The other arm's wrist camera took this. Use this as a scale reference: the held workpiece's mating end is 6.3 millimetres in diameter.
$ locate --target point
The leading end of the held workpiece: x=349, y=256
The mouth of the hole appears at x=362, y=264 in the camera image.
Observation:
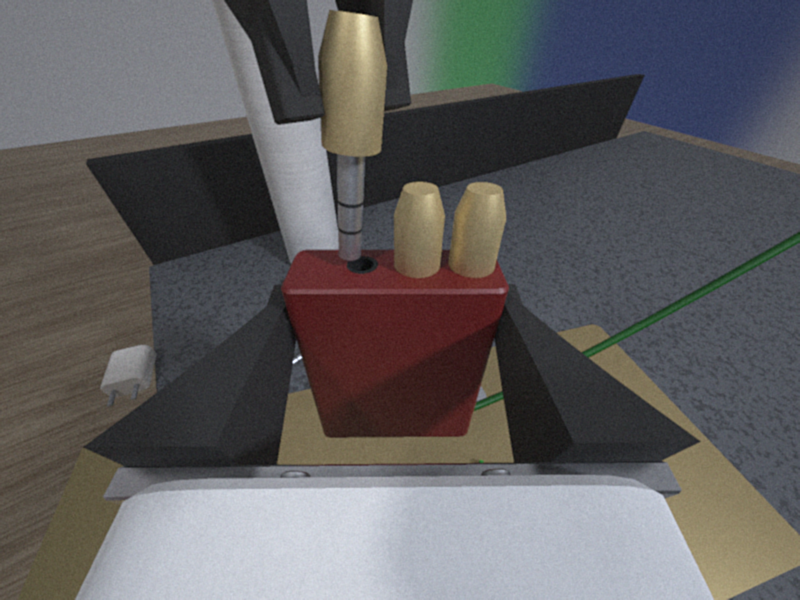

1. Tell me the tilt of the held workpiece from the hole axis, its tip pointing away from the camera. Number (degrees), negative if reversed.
+2

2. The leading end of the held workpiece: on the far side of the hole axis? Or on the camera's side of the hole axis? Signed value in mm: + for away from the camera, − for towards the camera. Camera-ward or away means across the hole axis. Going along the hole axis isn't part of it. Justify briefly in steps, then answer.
Tip at x=349, y=256, hole at x=362, y=264
Gap along the axis ≈ 2.7 mm
Pushed straight in, it lands at x=350, y=264
Its miss has a component of 1.1 px away from the camera
Scale that way ≈ 1.88 px/mm
Offset = 1.1 / 1.88 = 0.6 mm
=> +0.6

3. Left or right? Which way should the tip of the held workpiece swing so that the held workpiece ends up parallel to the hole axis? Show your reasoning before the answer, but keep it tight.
Tip at x=349, y=256
50 mm back along its center line: x=353, y=32
If it were straight, that would be at x=324, y=29
The difference has a component of 28.7 px right
At about 5.4 px/mm, that's 28.7 / 5.4 = 5.3 mm
Its back end leans asin(5.3 / 50) = 6° that way, so its tip points left
=> right

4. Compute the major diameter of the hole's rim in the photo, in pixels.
23 px

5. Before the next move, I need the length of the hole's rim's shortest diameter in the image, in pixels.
13 px

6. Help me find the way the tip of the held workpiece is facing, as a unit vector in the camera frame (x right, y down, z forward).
[-0.12, 0.75, 0.65]

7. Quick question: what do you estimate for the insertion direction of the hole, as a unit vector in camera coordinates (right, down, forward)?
[-0.01, 0.77, 0.64]

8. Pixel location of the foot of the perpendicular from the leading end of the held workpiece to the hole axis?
x=361, y=257
